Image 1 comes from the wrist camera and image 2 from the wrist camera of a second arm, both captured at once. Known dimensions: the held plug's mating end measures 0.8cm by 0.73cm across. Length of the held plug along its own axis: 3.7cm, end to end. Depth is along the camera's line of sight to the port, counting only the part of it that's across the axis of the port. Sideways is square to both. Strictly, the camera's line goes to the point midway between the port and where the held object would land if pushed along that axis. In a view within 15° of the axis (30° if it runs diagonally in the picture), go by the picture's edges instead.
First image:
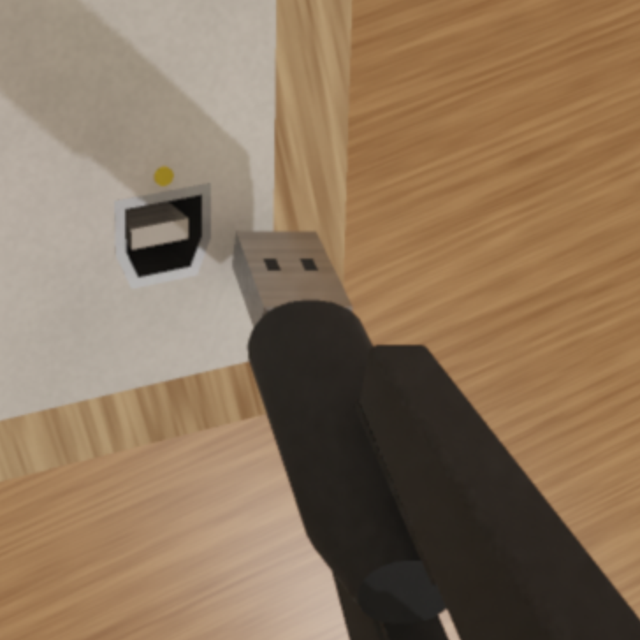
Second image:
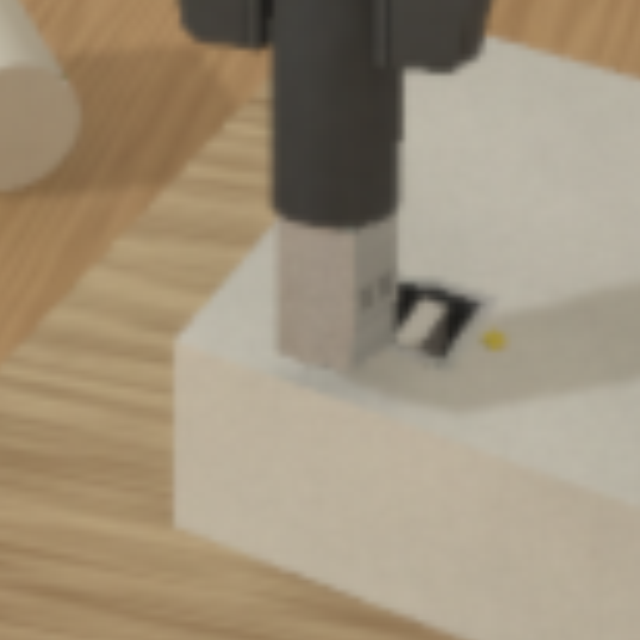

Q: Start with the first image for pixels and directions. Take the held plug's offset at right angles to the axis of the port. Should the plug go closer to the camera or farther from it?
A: Closer
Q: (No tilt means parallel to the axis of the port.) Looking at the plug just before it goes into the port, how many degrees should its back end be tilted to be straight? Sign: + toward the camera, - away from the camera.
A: -5°
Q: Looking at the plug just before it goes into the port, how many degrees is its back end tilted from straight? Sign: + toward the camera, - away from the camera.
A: +5°
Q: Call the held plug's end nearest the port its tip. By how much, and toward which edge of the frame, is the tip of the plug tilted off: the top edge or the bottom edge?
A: 20° toward the top edge
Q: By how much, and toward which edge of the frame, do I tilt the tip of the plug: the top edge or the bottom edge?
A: 20° toward the bottom edge
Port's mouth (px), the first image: (163, 237)
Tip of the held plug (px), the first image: (271, 258)
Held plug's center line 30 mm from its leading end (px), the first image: (371, 503)
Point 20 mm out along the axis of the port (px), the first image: (274, 337)
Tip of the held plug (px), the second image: (332, 351)
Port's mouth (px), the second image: (420, 316)
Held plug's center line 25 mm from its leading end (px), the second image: (337, 51)
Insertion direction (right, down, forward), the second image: [-0.03, 0.83, 0.55]
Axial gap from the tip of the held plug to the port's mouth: 2.9 mm
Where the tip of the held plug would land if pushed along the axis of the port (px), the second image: (331, 378)
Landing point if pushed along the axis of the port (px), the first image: (255, 246)
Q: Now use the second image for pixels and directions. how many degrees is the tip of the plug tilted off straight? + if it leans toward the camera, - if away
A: +20°
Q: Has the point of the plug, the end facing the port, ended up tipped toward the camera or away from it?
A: Toward the camera
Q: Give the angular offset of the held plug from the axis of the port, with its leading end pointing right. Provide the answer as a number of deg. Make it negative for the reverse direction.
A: 3
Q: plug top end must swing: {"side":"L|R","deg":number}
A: {"side":"R","deg":3}
